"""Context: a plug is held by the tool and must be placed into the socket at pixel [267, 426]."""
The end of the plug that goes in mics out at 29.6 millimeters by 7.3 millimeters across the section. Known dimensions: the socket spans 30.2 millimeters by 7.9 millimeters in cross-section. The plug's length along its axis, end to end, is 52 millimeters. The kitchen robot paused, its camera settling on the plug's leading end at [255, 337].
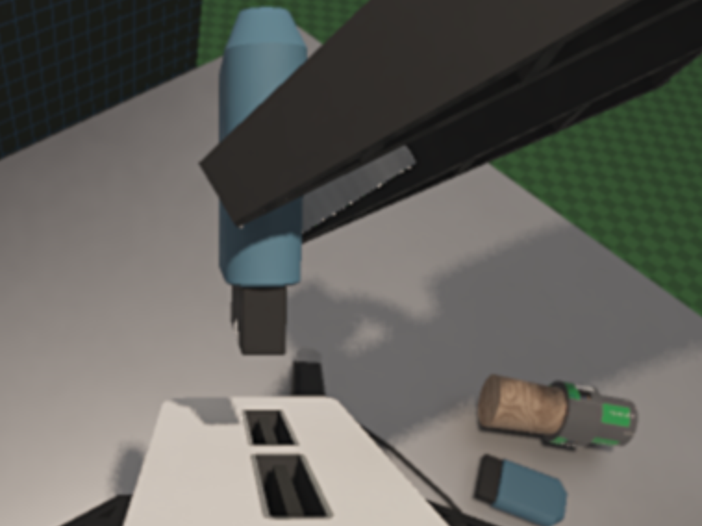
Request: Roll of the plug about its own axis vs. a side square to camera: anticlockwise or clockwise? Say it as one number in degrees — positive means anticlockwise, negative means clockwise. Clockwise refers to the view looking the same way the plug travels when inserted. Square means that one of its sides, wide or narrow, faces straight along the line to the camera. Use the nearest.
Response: 5
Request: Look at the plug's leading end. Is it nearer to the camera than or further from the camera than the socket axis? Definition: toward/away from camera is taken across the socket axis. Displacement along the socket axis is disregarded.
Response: Nearer
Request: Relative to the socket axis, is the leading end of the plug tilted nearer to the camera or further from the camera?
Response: Further
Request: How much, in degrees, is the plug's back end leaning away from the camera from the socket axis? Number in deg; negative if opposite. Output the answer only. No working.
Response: -5
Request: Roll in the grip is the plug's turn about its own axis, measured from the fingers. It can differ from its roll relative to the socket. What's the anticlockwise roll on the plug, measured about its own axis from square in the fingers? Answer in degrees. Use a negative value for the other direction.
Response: 12
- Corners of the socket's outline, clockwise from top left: [244, 410], [279, 410], [295, 445], [252, 445]
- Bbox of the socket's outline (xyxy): [244, 410, 295, 445]
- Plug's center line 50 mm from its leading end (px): [259, 36]
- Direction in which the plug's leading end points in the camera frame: [0.01, 0.97, 0.26]
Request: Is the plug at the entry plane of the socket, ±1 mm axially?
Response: No
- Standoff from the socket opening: 0.0199 m
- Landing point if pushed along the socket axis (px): [254, 443]
